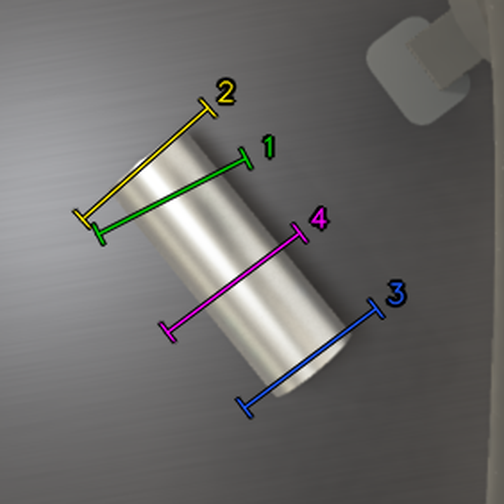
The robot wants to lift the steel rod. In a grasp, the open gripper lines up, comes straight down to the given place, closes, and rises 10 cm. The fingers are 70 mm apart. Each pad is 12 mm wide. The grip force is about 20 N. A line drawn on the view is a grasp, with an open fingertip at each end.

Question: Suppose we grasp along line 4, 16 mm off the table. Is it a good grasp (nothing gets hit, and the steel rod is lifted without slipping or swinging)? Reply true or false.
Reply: true
